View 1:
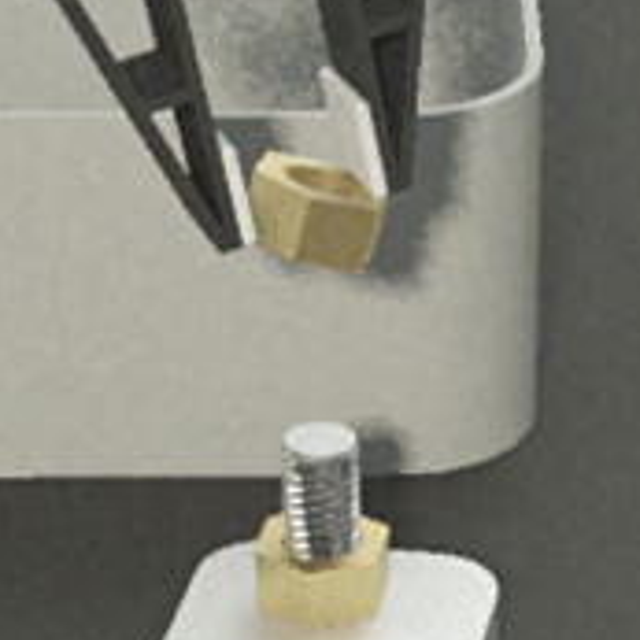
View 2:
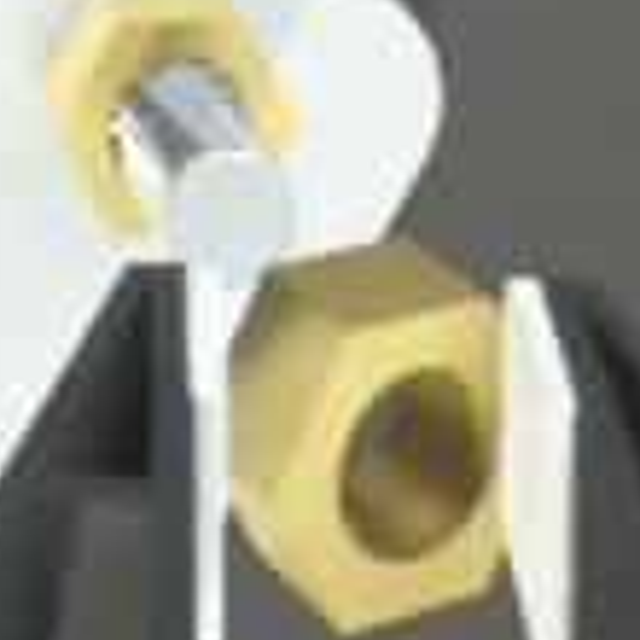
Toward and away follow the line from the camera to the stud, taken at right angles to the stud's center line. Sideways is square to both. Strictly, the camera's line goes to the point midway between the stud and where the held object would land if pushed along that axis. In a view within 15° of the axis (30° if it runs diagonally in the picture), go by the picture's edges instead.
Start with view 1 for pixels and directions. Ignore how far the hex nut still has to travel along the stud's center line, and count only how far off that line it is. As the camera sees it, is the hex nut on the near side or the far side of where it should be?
the far side

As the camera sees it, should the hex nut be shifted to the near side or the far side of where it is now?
the near side

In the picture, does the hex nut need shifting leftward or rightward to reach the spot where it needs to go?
It needs shifting rightward.

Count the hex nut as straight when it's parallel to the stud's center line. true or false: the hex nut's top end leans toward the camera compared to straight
false

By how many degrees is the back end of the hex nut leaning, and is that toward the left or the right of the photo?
17°, toward the right.
